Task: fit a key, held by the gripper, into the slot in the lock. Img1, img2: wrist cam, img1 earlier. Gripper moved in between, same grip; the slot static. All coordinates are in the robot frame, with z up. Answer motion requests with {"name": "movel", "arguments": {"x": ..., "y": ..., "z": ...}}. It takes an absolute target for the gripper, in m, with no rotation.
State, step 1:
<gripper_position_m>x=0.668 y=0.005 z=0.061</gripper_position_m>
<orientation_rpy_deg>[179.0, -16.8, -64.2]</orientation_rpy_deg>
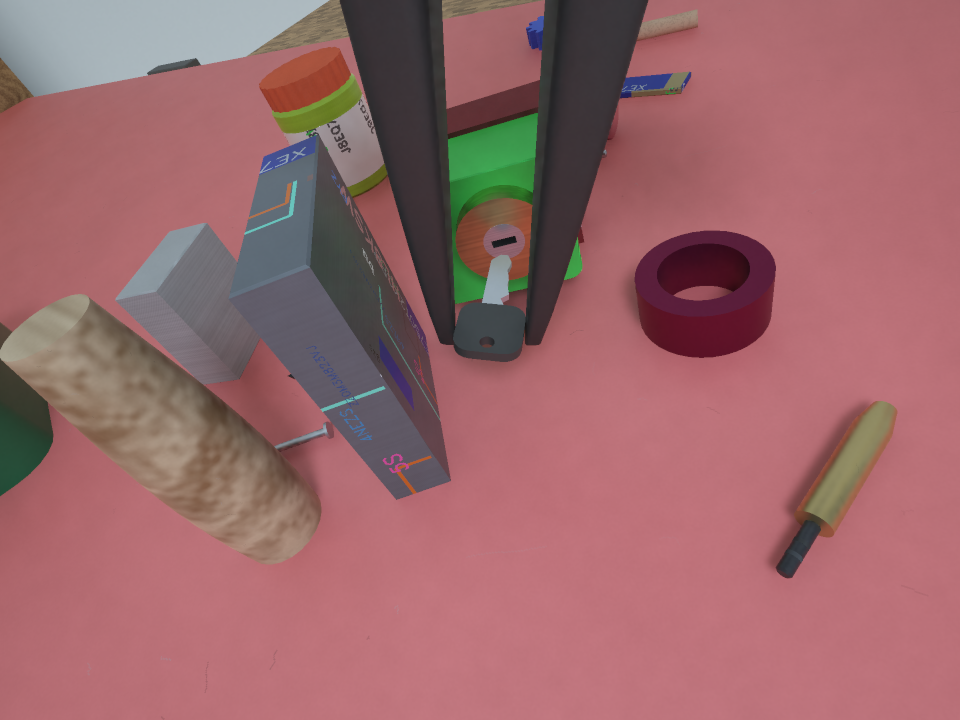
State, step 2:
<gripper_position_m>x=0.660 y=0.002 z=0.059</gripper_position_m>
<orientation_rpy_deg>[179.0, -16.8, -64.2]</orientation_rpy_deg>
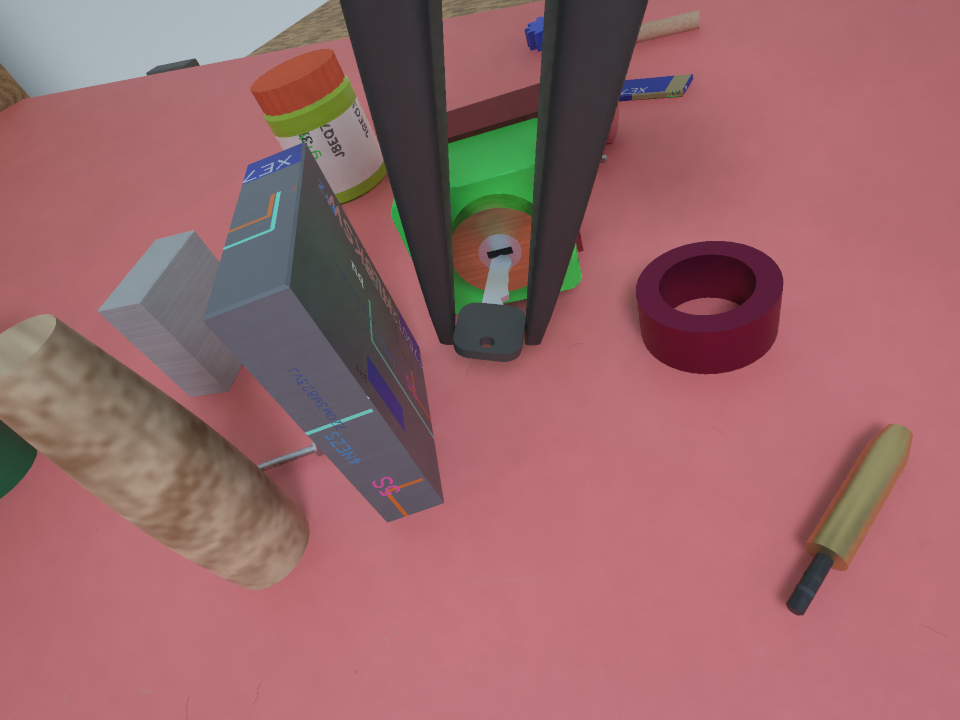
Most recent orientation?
[179.0, -16.8, -64.2]
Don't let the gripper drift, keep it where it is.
{"name": "movel", "arguments": {"x": 0.660, "y": 0.002, "z": 0.059}}
